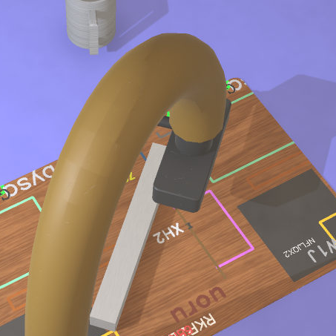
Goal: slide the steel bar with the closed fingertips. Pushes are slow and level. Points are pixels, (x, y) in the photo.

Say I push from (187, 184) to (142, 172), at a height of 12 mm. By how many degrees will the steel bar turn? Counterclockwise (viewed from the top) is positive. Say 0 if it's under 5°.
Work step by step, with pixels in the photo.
In the photo, it goes mostly left.
The center of mass is at (134, 232).
The push's line passes above the center of mass.
Pushing left, above the center of mass, turns it counterclockwise.
Answer: 14
